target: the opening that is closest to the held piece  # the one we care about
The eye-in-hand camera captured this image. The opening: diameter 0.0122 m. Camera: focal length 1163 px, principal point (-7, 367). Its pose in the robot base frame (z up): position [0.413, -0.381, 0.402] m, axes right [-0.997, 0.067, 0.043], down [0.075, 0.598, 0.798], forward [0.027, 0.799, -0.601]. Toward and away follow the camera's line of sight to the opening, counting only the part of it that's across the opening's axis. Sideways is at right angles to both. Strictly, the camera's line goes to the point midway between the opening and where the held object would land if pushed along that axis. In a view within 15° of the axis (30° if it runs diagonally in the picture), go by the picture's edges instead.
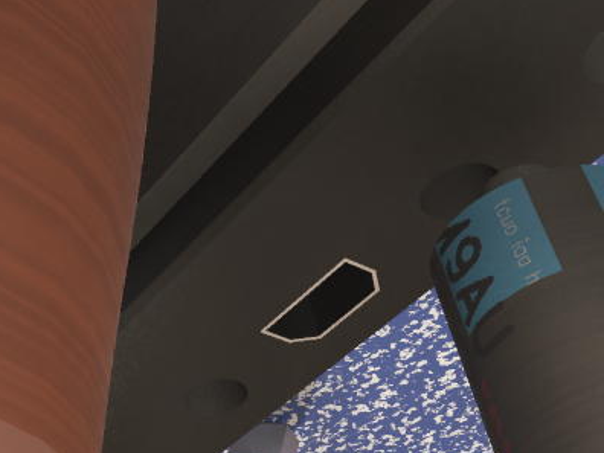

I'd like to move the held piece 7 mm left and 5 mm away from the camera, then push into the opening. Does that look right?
Yes. It's already straight, so go ahead.

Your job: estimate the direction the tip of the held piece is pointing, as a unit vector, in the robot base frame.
[0.00, 0.00, -1.00]

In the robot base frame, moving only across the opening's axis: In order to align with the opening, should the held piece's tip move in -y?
no

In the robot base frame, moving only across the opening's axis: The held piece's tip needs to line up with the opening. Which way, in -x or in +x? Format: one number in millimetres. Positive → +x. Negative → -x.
4

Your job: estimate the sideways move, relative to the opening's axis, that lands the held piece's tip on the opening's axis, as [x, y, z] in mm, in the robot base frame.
[3.7, 7.9, 0.0]

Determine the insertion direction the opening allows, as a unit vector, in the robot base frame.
[0.00, 0.00, -1.00]

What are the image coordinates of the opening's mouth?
(460, 192)

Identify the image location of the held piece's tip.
(515, 189)

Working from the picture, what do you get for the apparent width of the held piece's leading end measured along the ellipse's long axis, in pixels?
77 px

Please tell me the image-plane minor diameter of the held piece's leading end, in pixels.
44 px

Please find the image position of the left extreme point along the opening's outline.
(421, 208)

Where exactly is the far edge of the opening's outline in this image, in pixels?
(470, 214)

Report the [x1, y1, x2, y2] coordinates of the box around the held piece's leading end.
[479, 163, 552, 214]

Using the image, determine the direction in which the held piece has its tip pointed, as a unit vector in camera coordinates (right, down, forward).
[-0.04, -0.80, 0.60]

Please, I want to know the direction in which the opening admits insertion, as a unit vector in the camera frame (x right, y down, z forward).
[-0.04, -0.80, 0.60]

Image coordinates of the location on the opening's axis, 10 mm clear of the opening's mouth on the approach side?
(479, 239)

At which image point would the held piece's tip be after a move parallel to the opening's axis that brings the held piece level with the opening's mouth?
(499, 151)

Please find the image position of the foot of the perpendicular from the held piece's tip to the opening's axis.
(475, 229)

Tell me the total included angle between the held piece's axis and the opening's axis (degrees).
0 deg
